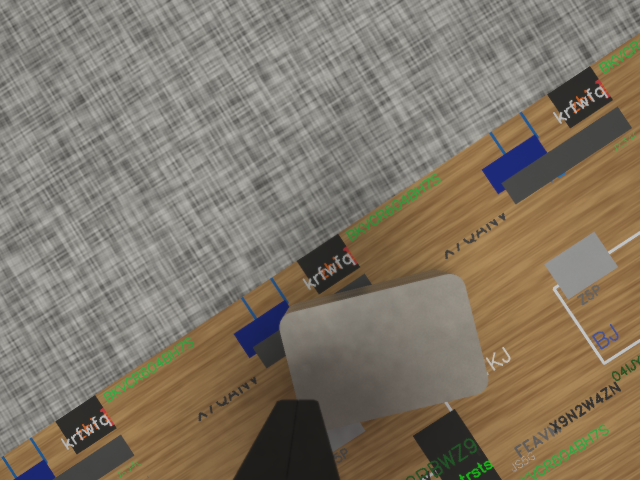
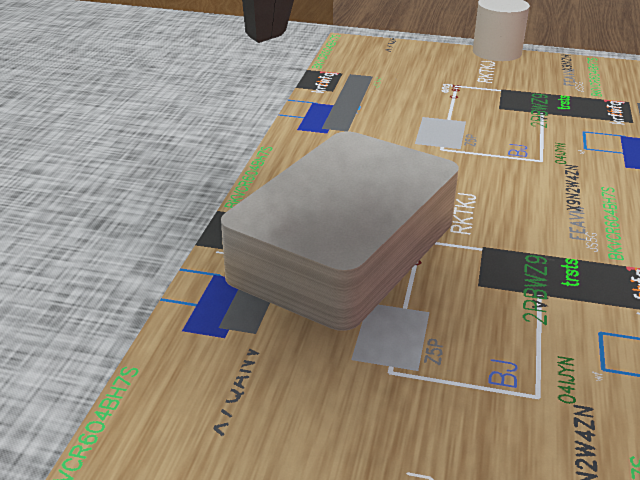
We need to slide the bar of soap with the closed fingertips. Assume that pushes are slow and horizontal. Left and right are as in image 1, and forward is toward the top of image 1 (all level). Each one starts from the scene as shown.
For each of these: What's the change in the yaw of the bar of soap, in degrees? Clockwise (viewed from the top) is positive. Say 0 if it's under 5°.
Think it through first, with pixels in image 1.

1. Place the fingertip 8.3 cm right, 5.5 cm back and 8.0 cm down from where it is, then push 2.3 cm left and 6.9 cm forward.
Center of mass: [379, 345]
Path: [478, 450] to [431, 309]
Looking along the push, its line passes 3.0 cm right of the center of mass.
Pushing on the right turns it counterclockwise.
Answer: -36

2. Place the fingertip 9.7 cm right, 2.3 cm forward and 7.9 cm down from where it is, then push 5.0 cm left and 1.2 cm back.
Center of mass: [379, 345]
Path: [508, 291] to [405, 316]
Looking along the push, its line passes 1.1 cm right of the center of mass.
Pushing on the right turns it counterclockwise.
Answer: -9
